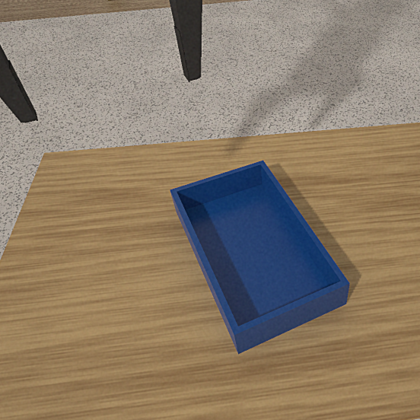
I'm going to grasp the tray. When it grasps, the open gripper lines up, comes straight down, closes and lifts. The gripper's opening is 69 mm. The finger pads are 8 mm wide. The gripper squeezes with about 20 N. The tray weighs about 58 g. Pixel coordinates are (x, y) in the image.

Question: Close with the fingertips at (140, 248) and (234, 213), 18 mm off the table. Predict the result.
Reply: It's held firmly, and lifts cleanly.
